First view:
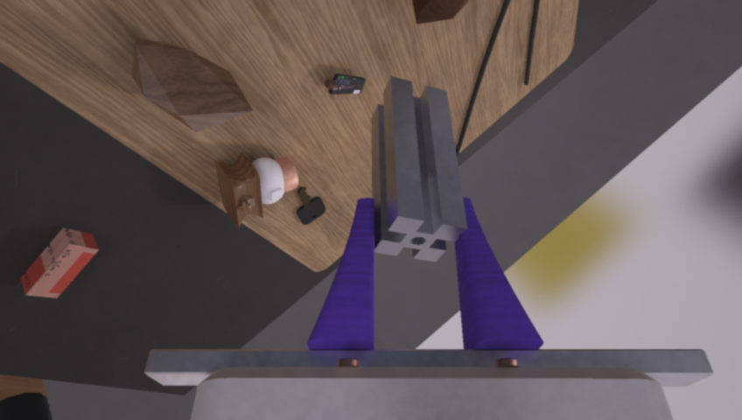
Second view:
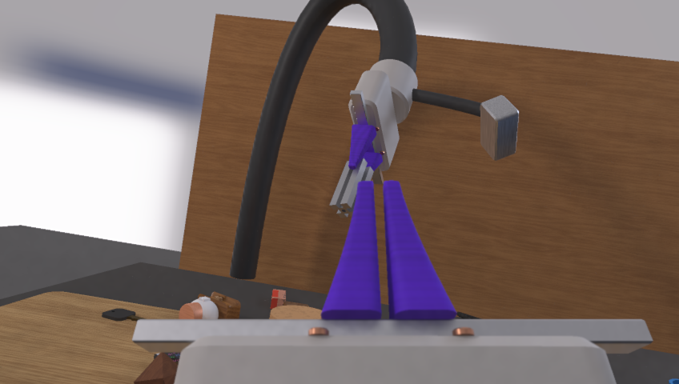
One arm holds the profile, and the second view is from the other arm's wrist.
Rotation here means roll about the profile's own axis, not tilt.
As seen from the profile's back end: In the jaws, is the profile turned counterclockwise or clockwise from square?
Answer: clockwise

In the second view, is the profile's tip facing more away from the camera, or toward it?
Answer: toward

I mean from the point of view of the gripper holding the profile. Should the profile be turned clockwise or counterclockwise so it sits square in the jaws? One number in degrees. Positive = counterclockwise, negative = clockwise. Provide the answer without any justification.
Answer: 20

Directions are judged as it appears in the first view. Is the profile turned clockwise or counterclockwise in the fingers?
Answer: clockwise
